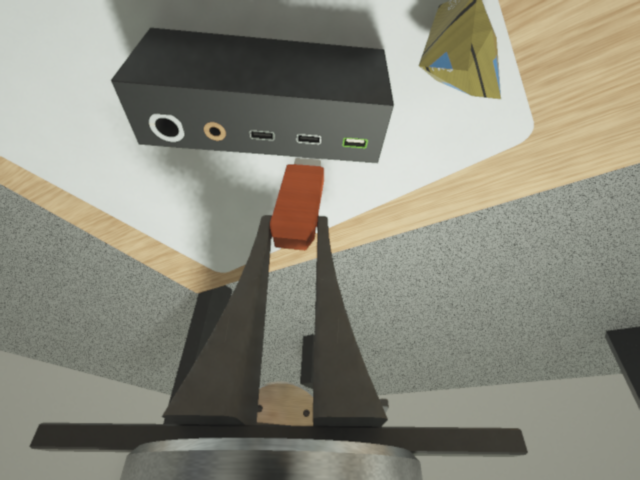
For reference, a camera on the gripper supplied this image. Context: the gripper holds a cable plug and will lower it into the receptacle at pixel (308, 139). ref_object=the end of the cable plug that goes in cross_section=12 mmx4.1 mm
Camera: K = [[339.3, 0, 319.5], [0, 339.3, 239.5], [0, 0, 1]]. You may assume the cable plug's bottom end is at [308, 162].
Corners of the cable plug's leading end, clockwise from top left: [294, 157], [320, 159], [320, 166], [295, 164]
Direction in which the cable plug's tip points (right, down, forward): [0.12, -0.78, 0.61]

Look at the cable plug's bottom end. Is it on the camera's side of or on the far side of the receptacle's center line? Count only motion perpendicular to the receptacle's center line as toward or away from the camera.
Camera's side
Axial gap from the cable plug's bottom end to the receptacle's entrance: 36 mm

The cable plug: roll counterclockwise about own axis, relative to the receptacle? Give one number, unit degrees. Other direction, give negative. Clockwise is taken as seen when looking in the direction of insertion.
4
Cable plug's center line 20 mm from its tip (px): [301, 192]

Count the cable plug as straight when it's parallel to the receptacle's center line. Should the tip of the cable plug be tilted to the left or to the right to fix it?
The tip should be tilted to the left.

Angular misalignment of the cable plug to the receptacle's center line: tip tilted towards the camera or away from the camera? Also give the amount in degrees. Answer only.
1 degree away

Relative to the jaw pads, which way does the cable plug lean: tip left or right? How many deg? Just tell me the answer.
6 degrees right
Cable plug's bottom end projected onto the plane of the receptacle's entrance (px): [311, 116]
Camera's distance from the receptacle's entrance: 19.8 cm
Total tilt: 5 degrees
